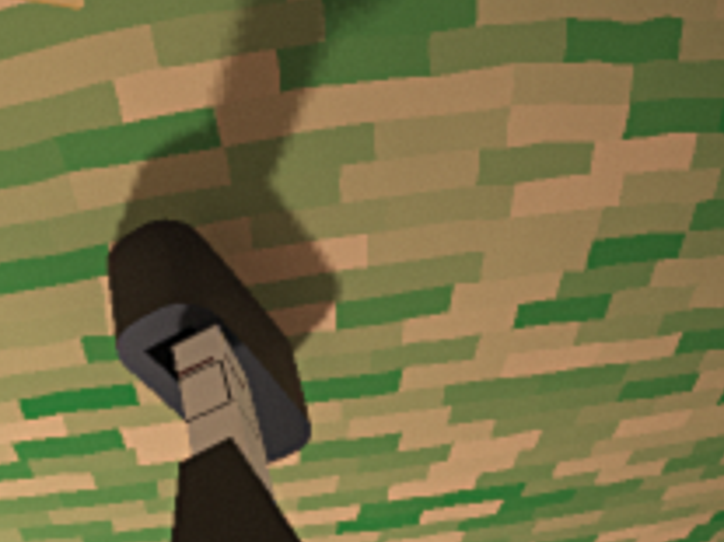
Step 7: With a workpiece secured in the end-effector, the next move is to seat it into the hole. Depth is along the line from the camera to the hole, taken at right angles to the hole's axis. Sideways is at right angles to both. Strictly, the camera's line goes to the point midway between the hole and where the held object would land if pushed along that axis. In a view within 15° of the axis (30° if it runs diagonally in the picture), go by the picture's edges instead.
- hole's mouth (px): [186, 358]
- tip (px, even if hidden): [209, 358]
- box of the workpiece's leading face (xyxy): [178, 327, 239, 388]
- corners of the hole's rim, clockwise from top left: [143, 350], [190, 325], [228, 365], [182, 388]
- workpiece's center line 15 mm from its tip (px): [219, 403]
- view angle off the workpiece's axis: 37°
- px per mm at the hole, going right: 4.4
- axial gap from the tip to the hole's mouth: 3.4 mm
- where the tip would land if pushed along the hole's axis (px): [207, 346]
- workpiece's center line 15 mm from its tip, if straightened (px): [219, 415]
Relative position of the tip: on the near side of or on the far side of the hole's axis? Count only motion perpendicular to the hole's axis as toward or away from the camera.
near side
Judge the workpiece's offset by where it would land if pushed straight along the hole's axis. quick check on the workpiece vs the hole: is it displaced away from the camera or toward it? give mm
toward the camera, 2.6 mm
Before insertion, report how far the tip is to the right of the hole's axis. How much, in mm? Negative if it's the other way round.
4.9
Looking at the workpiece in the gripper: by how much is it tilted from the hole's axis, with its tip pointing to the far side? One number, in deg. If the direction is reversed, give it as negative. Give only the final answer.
13
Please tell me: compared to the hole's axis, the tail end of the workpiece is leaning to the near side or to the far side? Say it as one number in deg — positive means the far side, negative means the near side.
-13
